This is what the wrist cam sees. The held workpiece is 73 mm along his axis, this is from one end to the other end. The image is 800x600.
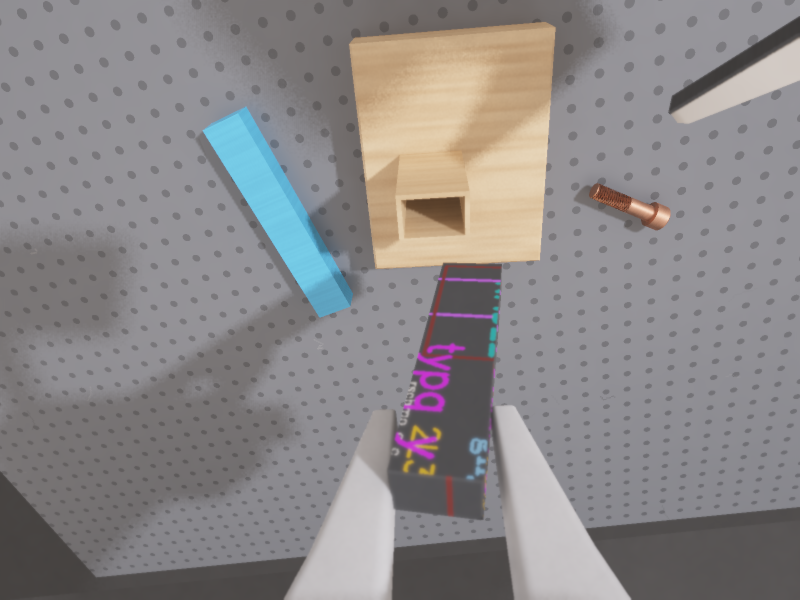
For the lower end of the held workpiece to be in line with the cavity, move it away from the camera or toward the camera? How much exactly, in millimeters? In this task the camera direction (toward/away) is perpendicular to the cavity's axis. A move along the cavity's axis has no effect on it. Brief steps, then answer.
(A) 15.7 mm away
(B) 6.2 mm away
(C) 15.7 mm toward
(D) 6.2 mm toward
Tip at (472, 278), cavity at (433, 217)
Gap along the axis ≈ 8.9 mm
Pushed straight in, it lands at (470, 263)
Its miss has a component of 49.3 px away from the camera
Scale that way ≈ 3.14 px/mm
Offset = 49.3 / 3.14 = 15.7 mm
Final answer: C

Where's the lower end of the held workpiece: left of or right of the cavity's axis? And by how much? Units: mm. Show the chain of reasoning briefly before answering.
Tip at (472, 278), cavity at (433, 217)
Gap along the axis ≈ 8.9 mm
Pushed straight in, it lands at (470, 263)
Its miss has a component of 31.3 px right
Scale that way ≈ 3.51 px/mm
Offset = 31.3 / 3.51 = 8.9 mm
Final answer: right, 8.9 mm

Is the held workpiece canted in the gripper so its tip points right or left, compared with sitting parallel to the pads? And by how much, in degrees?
right, 9°

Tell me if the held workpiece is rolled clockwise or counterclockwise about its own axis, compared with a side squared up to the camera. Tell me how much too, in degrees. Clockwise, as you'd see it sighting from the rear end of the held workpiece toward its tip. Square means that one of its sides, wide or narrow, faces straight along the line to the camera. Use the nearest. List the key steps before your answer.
Across its tip, its midline runs from (445, 277) to (500, 279)
Square to the camera, that would run from (445, 274) to (499, 283)
So it's rolled about 9° counterclockwise
Final answer: counterclockwise, 9°

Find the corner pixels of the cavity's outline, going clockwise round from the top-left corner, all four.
(400, 200), (464, 196), (465, 235), (404, 238)

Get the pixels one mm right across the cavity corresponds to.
3.6

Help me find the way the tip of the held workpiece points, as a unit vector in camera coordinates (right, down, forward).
[0.20, -0.54, 0.82]

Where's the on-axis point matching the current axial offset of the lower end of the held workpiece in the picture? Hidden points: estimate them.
(434, 231)
